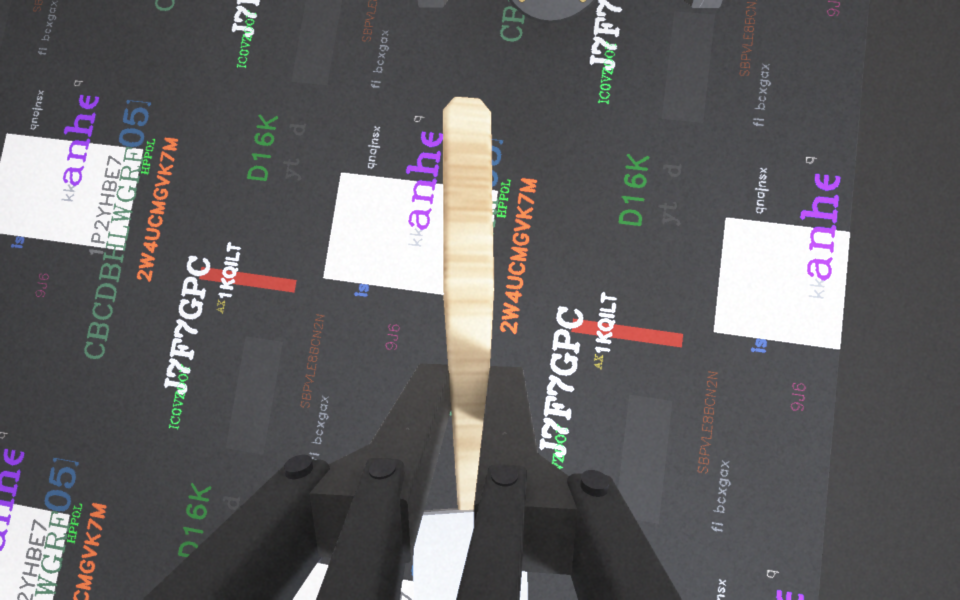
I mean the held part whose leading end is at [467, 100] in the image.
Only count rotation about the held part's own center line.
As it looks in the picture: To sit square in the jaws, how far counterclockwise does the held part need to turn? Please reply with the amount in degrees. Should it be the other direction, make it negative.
12
